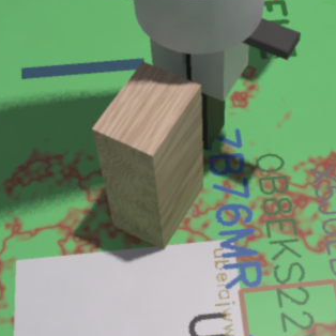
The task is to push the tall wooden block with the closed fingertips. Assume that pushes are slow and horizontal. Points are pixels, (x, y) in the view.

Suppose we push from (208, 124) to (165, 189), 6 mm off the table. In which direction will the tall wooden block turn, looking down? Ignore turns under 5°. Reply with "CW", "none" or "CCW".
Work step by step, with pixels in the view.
In the view, it goes mostly down.
The center of mass is at (154, 161). Projected to the push's height, it's at (158, 200).
The push's line passes through the center of mass.
Pushing down, through the center of mass, slides it with almost no turn.
Answer: none
